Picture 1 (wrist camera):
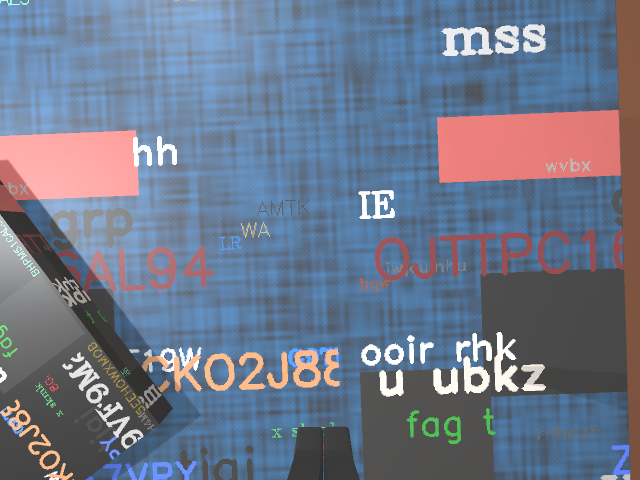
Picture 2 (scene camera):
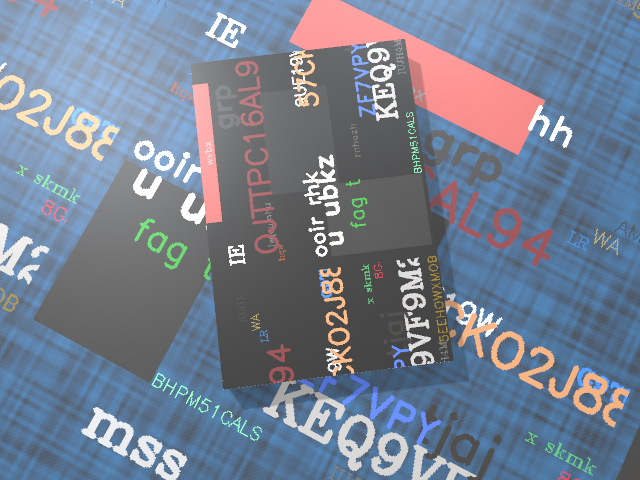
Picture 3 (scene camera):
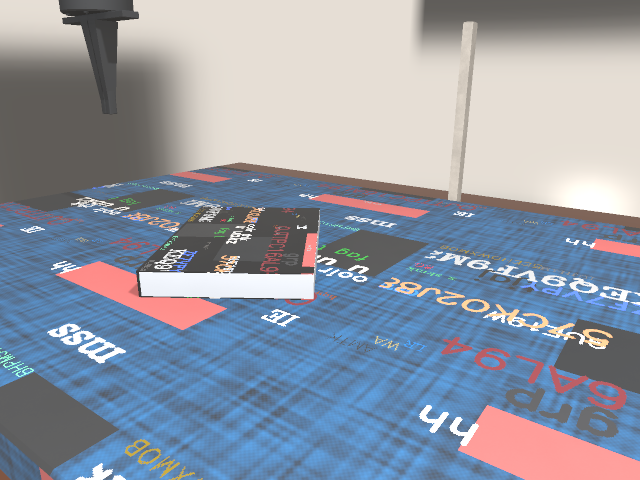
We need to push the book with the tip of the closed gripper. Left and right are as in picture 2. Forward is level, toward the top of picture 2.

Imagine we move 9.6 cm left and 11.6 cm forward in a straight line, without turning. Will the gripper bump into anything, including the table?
No
